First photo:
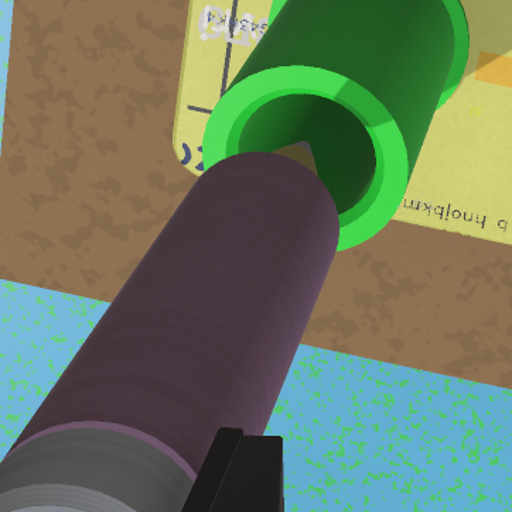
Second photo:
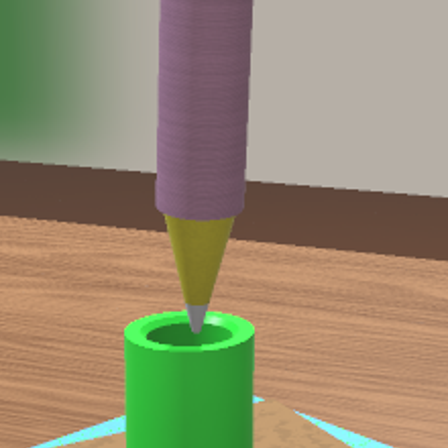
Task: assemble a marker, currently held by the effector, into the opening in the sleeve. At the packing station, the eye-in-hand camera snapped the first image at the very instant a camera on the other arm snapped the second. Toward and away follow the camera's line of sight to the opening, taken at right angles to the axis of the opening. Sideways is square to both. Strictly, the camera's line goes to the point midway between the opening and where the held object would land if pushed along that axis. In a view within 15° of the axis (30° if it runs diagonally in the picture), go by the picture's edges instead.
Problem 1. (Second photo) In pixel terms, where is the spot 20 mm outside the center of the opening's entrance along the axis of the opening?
(189, 232)
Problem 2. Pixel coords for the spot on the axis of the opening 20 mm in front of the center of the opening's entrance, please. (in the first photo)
(264, 240)
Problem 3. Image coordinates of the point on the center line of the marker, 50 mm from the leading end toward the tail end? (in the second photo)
(203, 85)
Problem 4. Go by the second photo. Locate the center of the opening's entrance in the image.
(189, 330)
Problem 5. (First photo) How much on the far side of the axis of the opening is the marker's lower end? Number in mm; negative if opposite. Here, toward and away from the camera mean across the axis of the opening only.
-1.8
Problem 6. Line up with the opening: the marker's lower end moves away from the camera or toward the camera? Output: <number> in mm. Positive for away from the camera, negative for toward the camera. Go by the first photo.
1.8
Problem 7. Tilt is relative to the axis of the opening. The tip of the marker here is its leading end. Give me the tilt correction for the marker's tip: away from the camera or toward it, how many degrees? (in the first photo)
Toward the camera, 8.1°
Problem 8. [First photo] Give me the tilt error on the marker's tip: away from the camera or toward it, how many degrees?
Away from the camera, 8.1°
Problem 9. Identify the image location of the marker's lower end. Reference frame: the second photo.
(196, 331)
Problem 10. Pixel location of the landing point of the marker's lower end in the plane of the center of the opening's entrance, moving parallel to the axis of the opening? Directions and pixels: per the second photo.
(196, 332)
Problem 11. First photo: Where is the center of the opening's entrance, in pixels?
(304, 161)
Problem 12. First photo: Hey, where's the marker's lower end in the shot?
(303, 147)
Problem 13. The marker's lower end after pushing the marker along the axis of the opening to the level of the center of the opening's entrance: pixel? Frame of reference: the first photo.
(303, 146)
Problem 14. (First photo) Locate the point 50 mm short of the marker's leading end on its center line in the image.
(211, 318)
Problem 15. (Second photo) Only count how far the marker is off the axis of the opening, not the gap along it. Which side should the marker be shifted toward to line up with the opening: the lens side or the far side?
the far side
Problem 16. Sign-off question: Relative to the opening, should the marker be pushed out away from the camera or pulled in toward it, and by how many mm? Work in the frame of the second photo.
Out away from the camera, 1.6 mm
